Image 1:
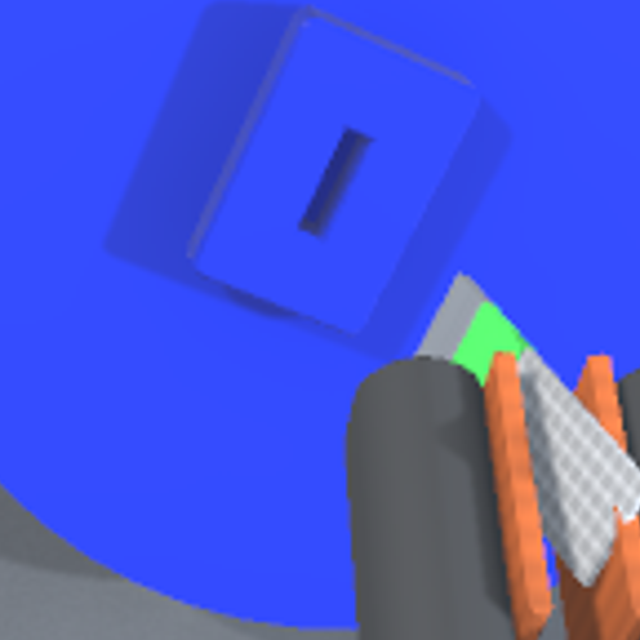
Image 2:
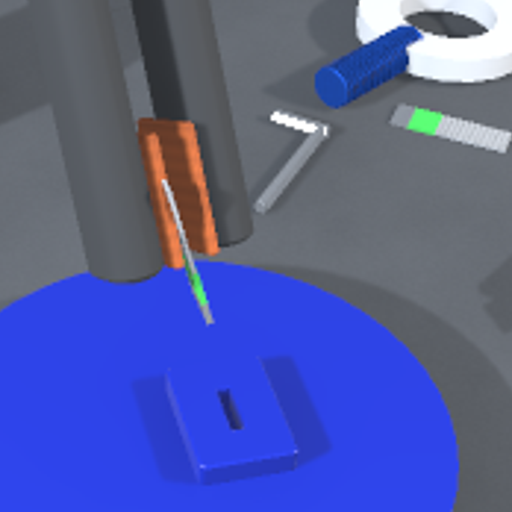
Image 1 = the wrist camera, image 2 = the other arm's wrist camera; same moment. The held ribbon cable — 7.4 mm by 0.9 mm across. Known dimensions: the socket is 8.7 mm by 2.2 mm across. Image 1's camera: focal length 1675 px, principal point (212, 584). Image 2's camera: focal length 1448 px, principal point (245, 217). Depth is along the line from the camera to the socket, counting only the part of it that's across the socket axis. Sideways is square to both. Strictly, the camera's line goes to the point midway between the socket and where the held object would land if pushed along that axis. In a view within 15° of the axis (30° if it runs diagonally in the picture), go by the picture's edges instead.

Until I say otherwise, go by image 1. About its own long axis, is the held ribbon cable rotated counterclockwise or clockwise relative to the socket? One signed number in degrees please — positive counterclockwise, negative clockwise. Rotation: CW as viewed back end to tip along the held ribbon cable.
2
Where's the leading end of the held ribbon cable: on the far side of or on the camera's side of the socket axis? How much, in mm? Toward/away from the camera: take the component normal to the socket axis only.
far side, 4.7 mm
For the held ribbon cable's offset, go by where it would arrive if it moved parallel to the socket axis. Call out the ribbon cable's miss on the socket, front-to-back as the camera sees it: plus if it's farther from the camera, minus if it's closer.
+4.7 mm
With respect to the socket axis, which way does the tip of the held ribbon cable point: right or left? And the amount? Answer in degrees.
left, 8°
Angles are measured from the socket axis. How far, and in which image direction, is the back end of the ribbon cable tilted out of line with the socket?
8° to the right
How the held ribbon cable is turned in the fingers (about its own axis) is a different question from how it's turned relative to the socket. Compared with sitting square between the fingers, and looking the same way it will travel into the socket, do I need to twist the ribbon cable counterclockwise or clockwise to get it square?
counterclockwise
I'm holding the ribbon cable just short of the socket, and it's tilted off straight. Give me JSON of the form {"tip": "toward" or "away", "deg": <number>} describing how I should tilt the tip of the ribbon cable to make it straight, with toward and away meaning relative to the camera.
{"tip": "away", "deg": 13}
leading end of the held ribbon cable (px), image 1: (438, 321)
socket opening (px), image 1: (334, 185)
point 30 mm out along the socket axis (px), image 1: (402, 334)
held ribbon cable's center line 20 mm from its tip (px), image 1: (573, 483)
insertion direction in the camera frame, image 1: [-0.08, -0.52, 0.85]
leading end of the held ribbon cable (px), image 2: (203, 307)
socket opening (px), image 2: (231, 407)
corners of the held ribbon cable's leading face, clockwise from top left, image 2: (193, 293), (199, 291), (213, 322), (207, 325)
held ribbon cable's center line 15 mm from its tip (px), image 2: (179, 232)
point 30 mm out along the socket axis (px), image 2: (243, 259)
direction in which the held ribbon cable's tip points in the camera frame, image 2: [0.20, 0.74, 0.64]
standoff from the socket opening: 20.9 mm
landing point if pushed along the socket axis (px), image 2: (196, 408)
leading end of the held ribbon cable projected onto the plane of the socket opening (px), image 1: (387, 221)
